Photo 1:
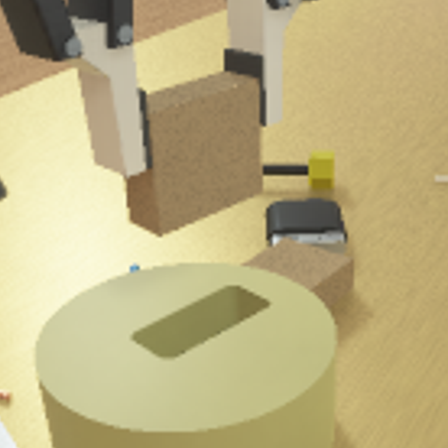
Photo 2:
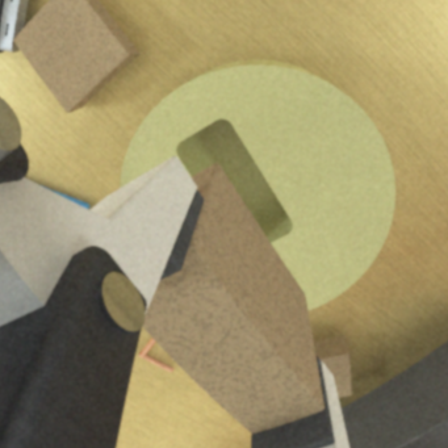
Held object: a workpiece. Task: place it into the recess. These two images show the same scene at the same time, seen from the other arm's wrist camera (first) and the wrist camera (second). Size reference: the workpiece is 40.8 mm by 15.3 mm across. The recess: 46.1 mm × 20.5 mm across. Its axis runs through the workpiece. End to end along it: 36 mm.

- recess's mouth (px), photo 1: [202, 319]
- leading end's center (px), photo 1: [197, 206]
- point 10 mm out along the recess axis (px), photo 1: [200, 293]
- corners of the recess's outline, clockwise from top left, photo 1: [126, 336], [232, 282], [275, 303], [167, 362]
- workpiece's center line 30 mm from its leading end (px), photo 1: [190, 110]
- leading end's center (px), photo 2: [237, 249]
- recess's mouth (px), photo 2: [236, 190]
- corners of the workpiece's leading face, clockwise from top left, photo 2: [160, 194], [217, 161], [306, 295], [253, 319]
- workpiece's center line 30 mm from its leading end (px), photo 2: [229, 336]
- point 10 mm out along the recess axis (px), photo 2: [234, 201]
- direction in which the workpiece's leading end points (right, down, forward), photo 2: [0.01, -0.24, 0.97]
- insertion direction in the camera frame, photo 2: [0.01, -0.24, 0.97]
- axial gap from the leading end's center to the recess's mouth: 40.9 mm
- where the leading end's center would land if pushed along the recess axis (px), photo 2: [243, 187]
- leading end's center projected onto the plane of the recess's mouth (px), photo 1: [206, 323]
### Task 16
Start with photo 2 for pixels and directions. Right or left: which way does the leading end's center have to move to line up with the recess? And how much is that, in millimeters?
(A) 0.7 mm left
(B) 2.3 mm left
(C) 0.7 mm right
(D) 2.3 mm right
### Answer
B
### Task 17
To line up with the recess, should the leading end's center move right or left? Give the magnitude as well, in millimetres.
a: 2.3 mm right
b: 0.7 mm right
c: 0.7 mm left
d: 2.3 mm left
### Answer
d
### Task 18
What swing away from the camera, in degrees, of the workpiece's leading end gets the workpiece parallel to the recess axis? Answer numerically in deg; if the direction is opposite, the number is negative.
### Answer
+0.1
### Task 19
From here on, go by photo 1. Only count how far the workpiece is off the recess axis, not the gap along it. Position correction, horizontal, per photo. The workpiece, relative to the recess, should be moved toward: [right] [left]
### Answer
Left
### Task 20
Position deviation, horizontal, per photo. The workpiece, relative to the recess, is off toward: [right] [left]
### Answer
Right
